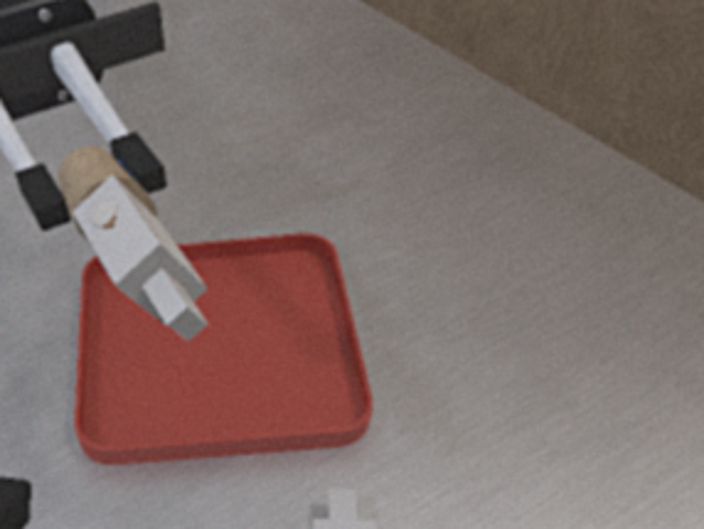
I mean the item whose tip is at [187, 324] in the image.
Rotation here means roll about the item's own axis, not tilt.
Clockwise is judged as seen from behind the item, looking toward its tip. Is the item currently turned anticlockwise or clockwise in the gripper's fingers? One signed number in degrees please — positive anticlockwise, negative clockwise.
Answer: -29
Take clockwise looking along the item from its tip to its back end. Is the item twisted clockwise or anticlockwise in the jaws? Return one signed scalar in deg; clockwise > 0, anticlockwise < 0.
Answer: -29
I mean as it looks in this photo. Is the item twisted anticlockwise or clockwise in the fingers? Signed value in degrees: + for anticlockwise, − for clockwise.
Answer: 29
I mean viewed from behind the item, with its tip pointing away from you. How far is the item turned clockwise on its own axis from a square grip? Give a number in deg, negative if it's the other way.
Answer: 29
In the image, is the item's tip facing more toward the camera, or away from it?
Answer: toward
